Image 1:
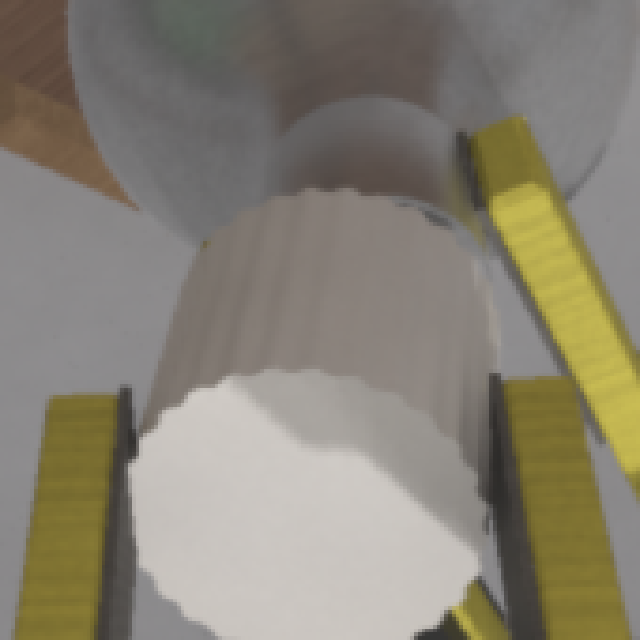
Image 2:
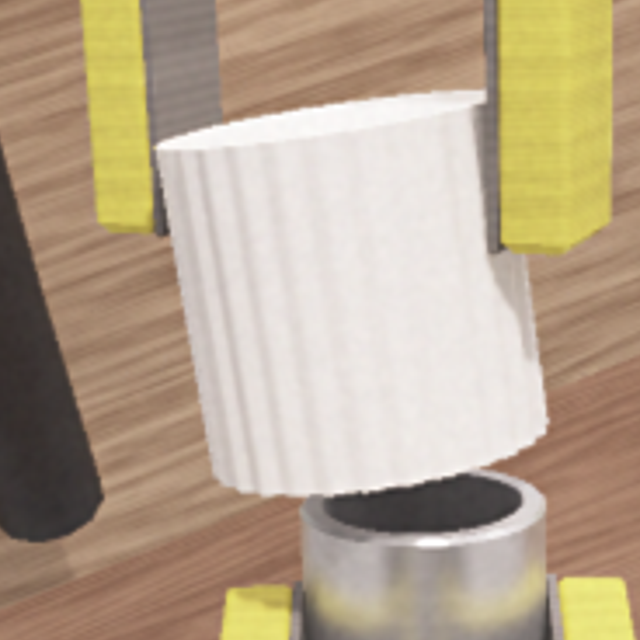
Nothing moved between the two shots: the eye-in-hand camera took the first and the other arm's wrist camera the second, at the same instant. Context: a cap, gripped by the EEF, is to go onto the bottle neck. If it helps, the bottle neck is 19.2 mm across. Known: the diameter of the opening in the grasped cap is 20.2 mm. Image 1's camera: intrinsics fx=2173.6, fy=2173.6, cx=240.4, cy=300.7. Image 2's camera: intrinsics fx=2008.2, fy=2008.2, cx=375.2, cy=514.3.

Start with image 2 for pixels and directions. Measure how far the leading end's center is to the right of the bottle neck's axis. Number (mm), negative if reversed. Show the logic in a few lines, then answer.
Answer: Leading end at [380, 445], bottle neck at [422, 501]
Gap along the axis ≈ 4.2 mm
Pushed straight on, it lands at [381, 497]
Its miss has a component of 41.1 px to the left
Scale that way ≈ 12.8 px/mm
Offset = 41.1 / 12.8 = 3.2 mm
=> -3.2
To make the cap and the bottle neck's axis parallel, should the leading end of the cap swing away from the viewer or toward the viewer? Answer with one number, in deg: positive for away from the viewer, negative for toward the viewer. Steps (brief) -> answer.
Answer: If it were straight, the cap would be seen about 74° from end-on
It's seen about 76° from end-on
Its rear end leans 76 - 74 = 2° away from the viewer, so its leading end points toward the viewer
=> 2
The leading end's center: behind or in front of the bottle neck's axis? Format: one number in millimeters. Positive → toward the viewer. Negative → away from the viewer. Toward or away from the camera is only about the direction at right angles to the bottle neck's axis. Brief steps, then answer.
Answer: Image 2: leading end at [380, 445], bottle neck at [422, 501]
Image 1: leading end at [337, 329], bottle neck at [377, 299]
Let g be the gap along the axis, d the offset away from image 2's camera, and s the offset to the right in image 2
s ≈ -3.2 mm
In image 2 it looks 4.4 mm out along the axis: 0.95 g + 0.31 d = 4.4
In image 1 it looks 2.1 mm out along the axis: 0.52 g - 0.8 d - 0.29 s = 2.1
Solving: g = 4.2 mm, d = 1.3 mm
=> -1.3
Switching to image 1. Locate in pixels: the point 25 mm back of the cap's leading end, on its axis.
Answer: [304, 518]
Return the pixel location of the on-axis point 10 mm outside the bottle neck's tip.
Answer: [383, 365]
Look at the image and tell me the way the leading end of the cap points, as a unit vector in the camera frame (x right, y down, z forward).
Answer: [0.13, -0.53, 0.84]
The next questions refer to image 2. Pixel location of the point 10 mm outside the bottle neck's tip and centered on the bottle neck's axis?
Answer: [419, 376]
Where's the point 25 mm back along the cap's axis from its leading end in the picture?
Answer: [330, 123]
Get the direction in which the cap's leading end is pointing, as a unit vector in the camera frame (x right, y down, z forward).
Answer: [0.15, 0.95, 0.27]
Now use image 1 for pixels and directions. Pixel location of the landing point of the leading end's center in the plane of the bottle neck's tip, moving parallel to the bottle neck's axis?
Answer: [335, 302]
